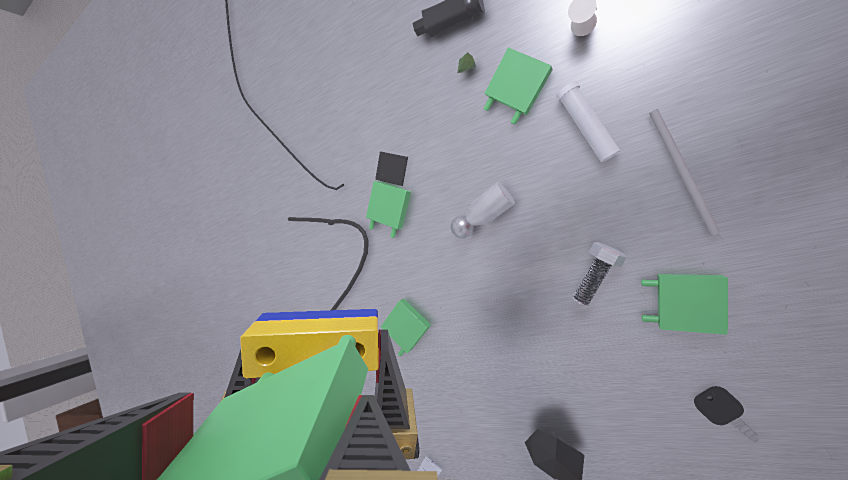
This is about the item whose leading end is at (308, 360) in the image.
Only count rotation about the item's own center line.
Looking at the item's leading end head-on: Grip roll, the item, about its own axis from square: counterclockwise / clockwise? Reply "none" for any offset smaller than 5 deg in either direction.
Clockwise
